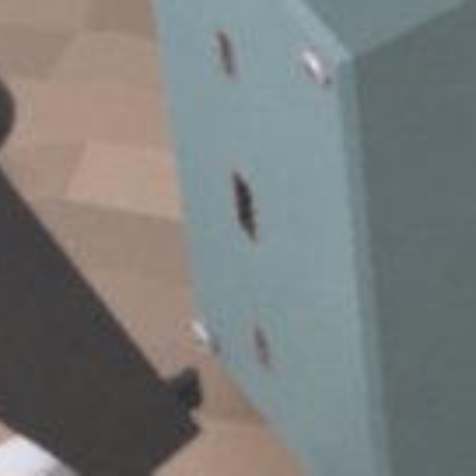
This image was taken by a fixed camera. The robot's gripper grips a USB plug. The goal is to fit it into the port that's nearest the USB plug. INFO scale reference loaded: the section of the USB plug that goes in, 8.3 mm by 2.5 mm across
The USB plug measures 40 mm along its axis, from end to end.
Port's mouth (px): (262, 347)
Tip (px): (198, 384)
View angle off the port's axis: 75°
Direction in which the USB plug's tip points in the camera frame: [0.76, -0.40, 0.50]
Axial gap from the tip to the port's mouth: 9.8 mm
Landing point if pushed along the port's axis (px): (258, 351)
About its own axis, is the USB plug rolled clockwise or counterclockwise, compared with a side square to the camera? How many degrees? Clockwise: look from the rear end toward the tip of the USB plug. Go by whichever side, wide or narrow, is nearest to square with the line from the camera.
Can't tell exactly from this view: probably between 30° counterclockwise and 59° counterclockwise. I'd look again from closer, or from another side.
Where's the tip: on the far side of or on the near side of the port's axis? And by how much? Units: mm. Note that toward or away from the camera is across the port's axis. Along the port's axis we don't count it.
Far side, 2.8 mm
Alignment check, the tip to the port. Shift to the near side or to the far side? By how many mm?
Near side, 2.8 mm
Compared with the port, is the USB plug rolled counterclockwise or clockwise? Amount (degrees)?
Unclear from this view: somewhere between 22° clockwise and 7° counterclockwise. A closer look or another angle would help.
